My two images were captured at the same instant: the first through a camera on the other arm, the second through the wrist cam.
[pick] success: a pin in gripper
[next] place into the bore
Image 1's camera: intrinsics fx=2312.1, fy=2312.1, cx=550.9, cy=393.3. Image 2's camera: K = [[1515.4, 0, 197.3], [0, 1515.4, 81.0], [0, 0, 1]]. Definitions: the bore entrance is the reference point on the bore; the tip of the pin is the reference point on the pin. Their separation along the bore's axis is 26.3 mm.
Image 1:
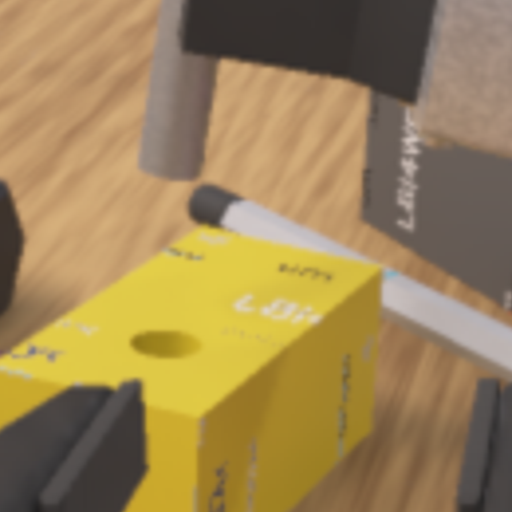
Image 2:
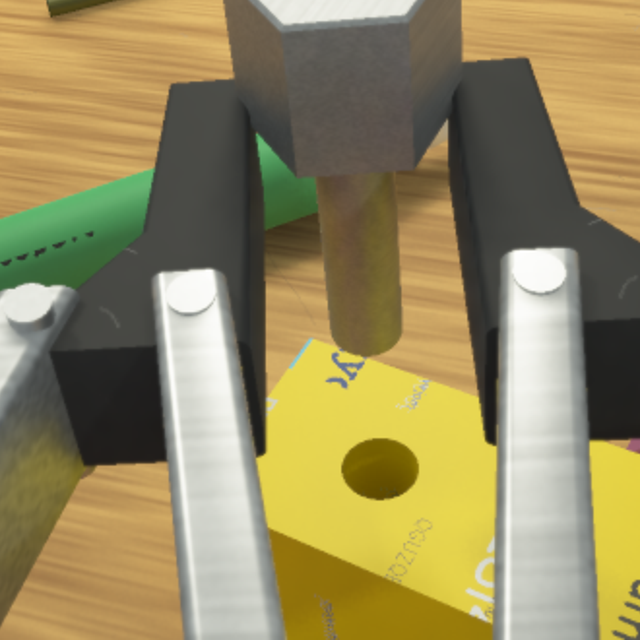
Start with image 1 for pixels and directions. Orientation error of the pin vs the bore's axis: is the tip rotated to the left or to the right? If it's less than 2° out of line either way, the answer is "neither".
left
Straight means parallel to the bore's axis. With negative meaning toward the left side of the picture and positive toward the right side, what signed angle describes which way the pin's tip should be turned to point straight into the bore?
+6.0°
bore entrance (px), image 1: (165, 344)
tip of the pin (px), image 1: (169, 169)
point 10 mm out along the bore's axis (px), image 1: (168, 278)
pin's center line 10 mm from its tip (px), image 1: (180, 100)
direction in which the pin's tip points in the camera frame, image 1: [-0.21, 0.91, 0.37]
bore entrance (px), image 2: (380, 468)
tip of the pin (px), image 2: (366, 327)
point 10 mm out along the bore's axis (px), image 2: (376, 418)
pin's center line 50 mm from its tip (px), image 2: (343, 19)
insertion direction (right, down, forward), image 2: [0.12, 0.80, 0.59]
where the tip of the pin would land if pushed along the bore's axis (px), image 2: (377, 465)
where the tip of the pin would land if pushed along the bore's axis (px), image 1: (162, 344)
